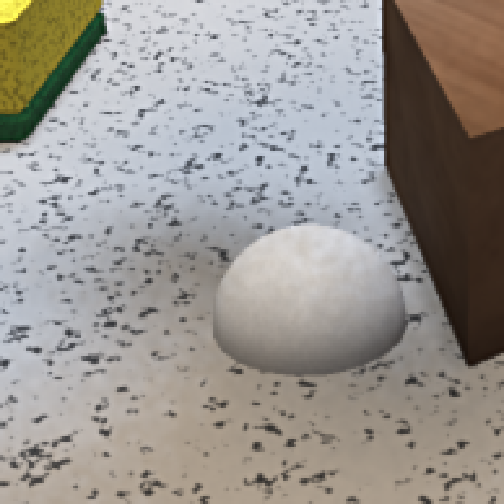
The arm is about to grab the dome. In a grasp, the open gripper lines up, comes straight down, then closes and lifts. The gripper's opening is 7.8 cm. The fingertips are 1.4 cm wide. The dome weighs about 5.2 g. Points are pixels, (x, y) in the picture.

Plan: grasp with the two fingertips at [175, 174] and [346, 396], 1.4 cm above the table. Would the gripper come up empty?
Yes.
